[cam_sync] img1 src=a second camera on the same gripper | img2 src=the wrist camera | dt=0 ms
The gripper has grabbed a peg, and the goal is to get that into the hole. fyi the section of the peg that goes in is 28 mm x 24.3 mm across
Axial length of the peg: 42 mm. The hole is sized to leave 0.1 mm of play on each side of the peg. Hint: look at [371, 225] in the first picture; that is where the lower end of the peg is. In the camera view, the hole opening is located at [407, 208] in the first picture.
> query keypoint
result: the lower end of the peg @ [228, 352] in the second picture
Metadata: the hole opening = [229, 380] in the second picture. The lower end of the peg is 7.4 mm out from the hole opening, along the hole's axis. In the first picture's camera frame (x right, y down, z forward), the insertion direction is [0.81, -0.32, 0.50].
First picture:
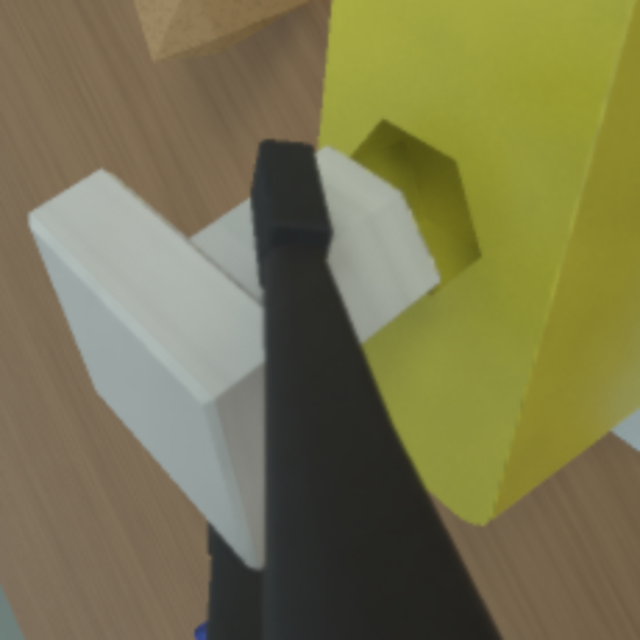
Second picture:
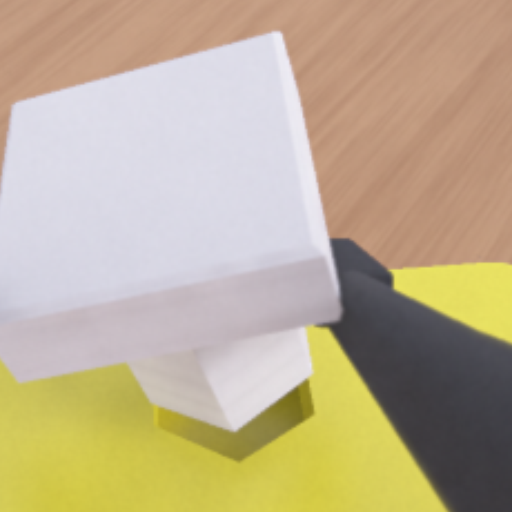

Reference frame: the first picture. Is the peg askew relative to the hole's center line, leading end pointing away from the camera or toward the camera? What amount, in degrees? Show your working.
If it were straight, the peg would be seen about 52° from end-on
It's seen about 62° from end-on
Its tail end leans 62 - 52 = 10° away from the camera, so its leading end points toward the camera
Answer: 10° toward
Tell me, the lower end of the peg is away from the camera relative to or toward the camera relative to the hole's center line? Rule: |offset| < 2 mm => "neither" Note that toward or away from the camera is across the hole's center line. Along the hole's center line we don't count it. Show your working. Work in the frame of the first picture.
The first picture: leading end at [371, 225], hole at [407, 208]
The second picture: leading end at [228, 352], hole at [229, 380]
Let g be the gap along the axis, d the offset away from the first picture's camera, and s the offset downward in the first picture
s ≈ 0.0 mm
In the first picture it looks 5.6 mm out along the axis: 0.77 g + 0.64 d = 5.6
In the second picture it looks 0.1 mm across the axis (right is positive): -0.78 d - 0.62 s = 0.1
Solving: g = 7.4 mm, d = -0.1 mm
Answer: neither
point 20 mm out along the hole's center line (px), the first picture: [306, 257]
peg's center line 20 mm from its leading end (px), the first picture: [267, 301]
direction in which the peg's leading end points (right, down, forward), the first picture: [0.78, -0.51, 0.36]
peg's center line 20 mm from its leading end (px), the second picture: [191, 272]
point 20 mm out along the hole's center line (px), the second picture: [226, 300]
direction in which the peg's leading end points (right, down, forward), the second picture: [0.33, 0.69, 0.64]
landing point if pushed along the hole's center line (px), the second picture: [229, 380]
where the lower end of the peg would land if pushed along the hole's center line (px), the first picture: [407, 208]
